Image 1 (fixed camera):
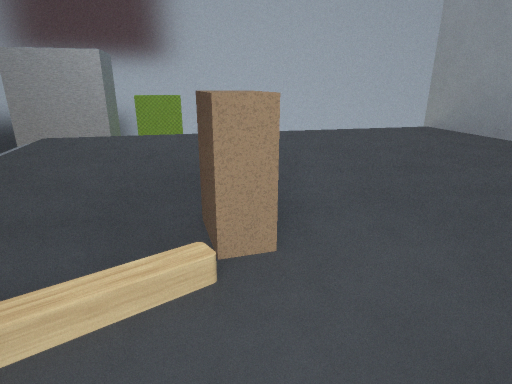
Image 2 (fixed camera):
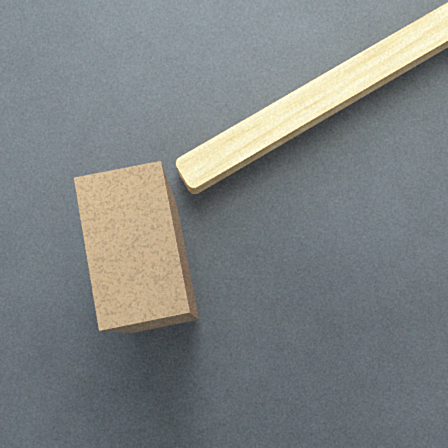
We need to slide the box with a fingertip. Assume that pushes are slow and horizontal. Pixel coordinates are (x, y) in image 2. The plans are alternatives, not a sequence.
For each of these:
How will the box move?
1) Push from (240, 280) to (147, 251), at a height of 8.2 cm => It starts to tip over.
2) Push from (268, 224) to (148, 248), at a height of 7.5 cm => It starts to tip over.
